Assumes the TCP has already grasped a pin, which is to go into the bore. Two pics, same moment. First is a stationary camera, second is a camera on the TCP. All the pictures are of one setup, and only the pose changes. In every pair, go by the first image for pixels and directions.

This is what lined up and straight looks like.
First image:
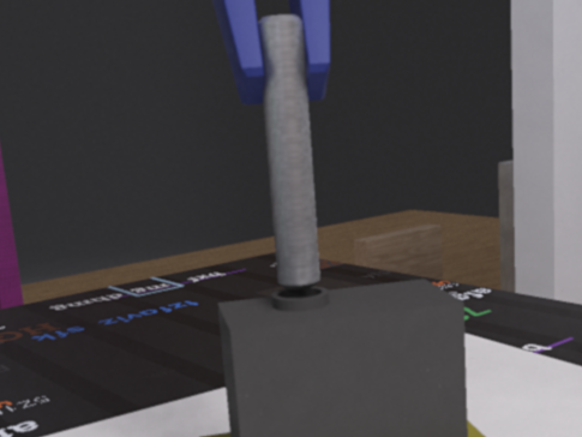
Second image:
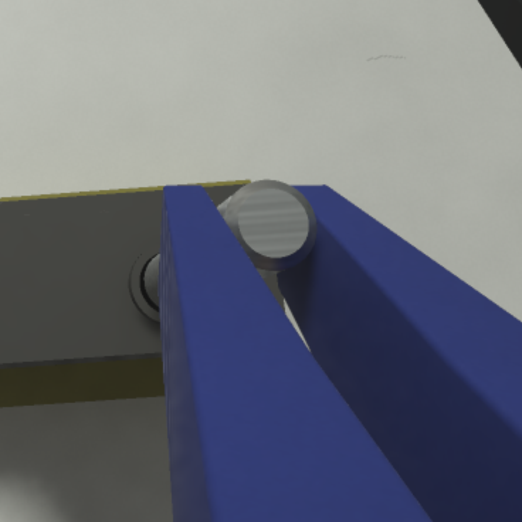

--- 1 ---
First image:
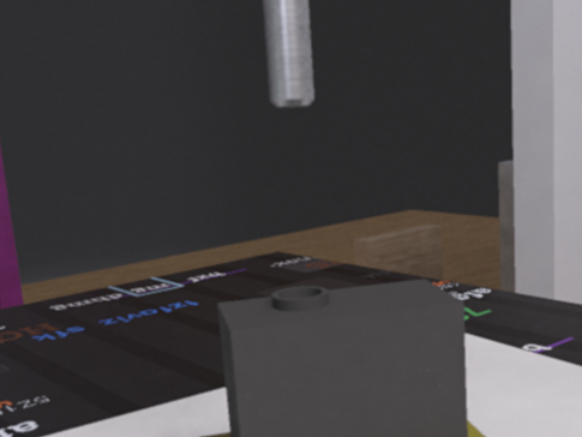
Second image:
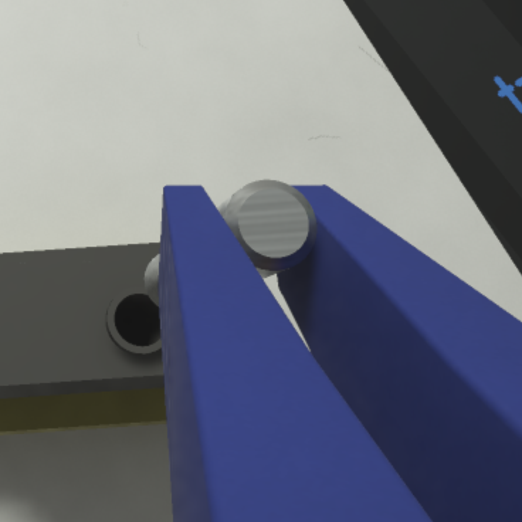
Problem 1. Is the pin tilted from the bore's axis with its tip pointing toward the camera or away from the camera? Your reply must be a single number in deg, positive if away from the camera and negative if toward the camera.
-4
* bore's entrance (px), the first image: [299, 292]

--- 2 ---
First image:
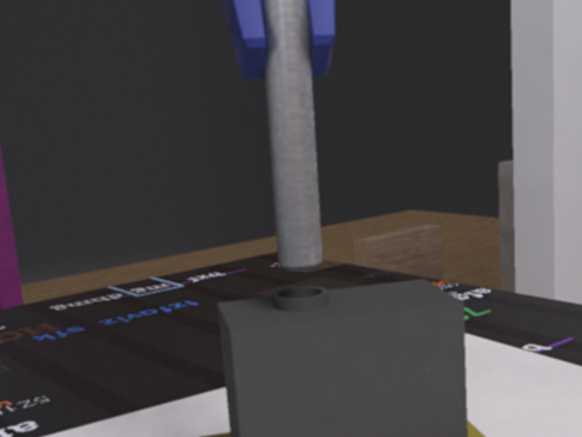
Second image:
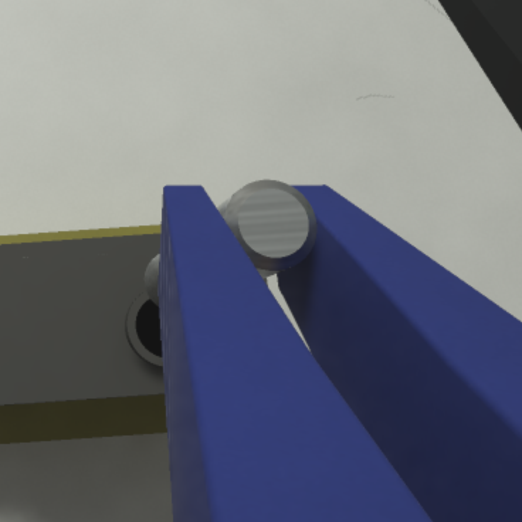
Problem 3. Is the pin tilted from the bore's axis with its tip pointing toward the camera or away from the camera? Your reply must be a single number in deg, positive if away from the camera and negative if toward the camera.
-1
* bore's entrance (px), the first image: [299, 292]
